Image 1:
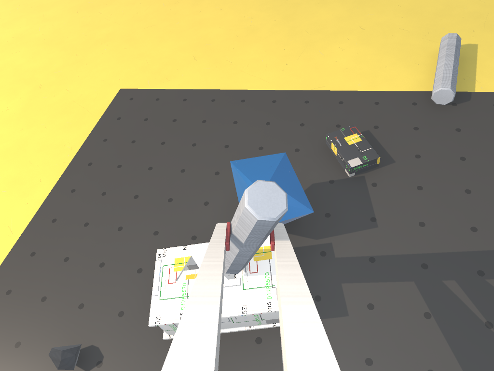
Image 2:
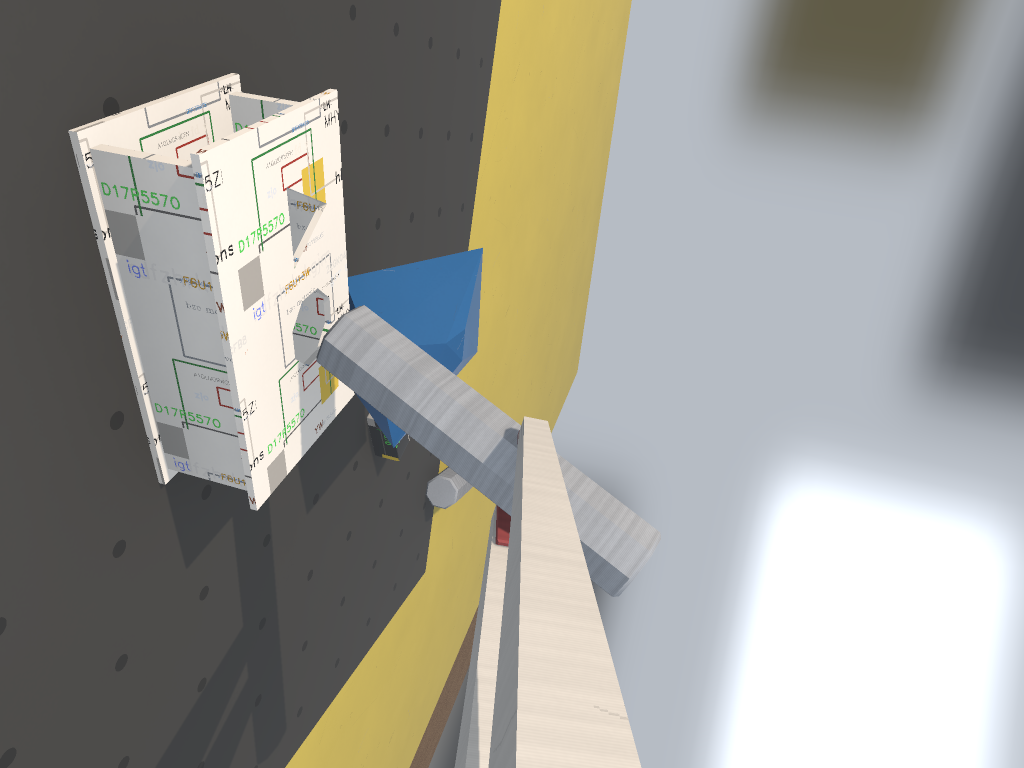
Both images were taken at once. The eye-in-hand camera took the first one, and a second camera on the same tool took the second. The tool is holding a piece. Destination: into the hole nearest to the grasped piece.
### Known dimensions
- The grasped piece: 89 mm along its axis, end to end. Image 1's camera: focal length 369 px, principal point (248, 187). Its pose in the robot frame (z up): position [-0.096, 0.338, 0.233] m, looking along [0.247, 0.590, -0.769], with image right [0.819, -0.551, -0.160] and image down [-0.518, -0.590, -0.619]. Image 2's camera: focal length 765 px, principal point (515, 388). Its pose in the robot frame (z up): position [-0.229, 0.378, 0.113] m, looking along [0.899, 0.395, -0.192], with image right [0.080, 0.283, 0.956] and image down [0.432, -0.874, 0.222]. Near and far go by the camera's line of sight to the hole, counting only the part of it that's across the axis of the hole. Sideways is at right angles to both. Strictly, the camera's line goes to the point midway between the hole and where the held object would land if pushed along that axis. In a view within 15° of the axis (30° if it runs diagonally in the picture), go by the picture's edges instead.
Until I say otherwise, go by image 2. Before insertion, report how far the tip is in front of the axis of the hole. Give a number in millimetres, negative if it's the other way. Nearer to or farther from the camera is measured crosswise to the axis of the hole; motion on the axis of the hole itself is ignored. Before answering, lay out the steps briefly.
Image 2: tip at (341, 335), hole at (312, 327)
Image 1: tip at (231, 259), hole at (233, 265)
Let g be the gap along the axis, d the offset away from image 2's camera, and s the offset downward in image 2
s ≈ 0.2 mm
In image 2 it looks 6.9 mm out along the axis: 0.9 g + 0.45 d = 6.9
In image 1 it looks 0.0 mm across the axis (right is positive): 0.8 d + 0.6 s = 0.0
Solving: g = 7.7 mm, d = -0.2 mm
So: 0.2

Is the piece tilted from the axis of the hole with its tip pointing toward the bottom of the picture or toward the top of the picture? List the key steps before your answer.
Tip at (341, 335)
50 mm back along its center line: (502, 461)
If it were straight, that would be at (539, 380)
The difference has a component of 87.3 px toward the bottom of the picture
At about 4.32 px/mm, that's 87.3 / 4.32 = 20.2 mm
Its rear end leans asin(20.2 / 50) = 24° that way, so its tip points toward the top of the picture
So: Up

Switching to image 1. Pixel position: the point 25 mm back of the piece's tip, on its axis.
(238, 247)

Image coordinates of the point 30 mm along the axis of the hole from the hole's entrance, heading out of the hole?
(223, 241)

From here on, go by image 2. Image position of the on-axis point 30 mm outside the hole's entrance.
(427, 353)

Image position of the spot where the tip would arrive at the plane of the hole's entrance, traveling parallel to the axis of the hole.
(312, 328)

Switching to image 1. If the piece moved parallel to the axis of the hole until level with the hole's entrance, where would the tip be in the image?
(234, 265)
